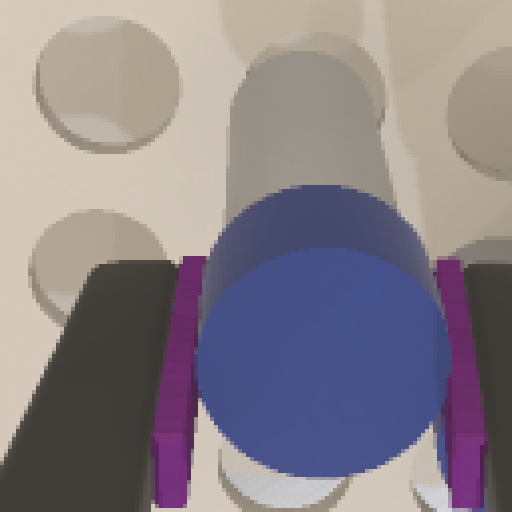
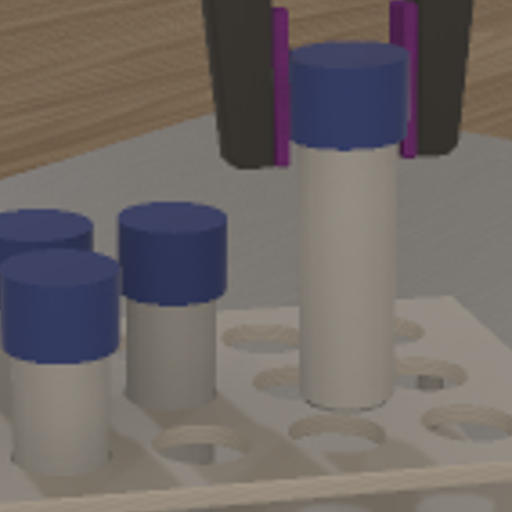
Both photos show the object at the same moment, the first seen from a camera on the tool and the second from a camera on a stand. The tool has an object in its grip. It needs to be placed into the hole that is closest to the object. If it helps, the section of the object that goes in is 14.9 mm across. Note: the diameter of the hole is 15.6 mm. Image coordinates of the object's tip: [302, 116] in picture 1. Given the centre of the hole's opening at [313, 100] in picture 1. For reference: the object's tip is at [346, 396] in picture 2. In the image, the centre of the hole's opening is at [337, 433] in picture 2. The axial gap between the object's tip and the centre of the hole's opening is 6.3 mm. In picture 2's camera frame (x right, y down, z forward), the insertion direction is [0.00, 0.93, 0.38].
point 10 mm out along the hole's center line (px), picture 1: [313, 131]

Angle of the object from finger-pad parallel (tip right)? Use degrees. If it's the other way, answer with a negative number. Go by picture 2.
3
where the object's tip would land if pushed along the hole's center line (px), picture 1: [303, 97]

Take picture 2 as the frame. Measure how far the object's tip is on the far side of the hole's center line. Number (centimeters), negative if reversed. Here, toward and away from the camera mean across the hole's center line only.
0.02

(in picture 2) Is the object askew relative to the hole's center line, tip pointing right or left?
right
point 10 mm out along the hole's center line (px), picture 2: [340, 374]
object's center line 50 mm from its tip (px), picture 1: [322, 338]

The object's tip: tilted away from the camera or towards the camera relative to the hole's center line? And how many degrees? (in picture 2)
away, 1 degree

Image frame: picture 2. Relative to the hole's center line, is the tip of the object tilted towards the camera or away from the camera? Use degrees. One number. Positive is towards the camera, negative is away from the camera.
-1
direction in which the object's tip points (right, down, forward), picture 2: [0.04, 0.92, 0.39]
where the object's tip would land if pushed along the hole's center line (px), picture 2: [344, 433]
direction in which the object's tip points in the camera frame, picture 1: [-0.05, -0.26, 0.97]
